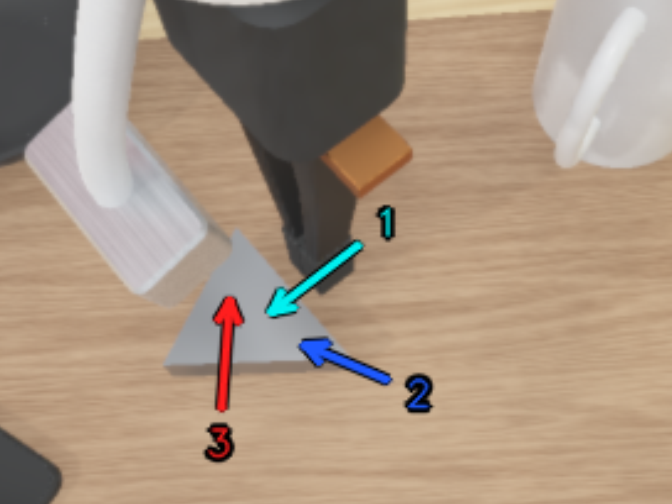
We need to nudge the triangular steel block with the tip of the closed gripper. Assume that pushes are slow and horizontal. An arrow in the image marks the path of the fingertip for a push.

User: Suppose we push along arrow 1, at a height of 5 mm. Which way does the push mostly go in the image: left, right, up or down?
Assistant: left

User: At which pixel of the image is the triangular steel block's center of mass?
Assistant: [253, 322]

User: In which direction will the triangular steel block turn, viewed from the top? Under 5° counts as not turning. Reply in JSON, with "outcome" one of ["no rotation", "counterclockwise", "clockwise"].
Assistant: {"outcome": "no rotation"}
